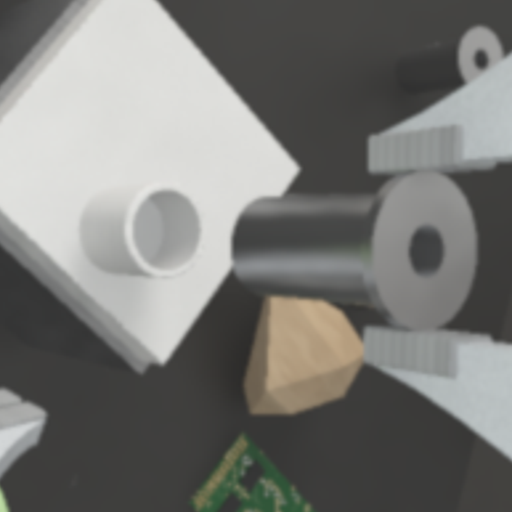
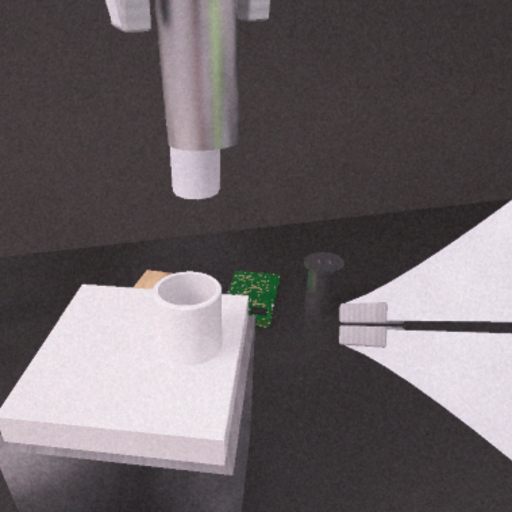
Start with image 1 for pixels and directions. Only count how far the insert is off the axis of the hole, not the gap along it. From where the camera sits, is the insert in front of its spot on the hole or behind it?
in front
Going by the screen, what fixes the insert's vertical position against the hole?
Bring it higher
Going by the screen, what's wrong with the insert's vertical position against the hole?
It's low
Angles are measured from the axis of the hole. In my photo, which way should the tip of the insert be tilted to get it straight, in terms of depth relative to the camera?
Away from the camera
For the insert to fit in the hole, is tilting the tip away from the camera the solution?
Yes
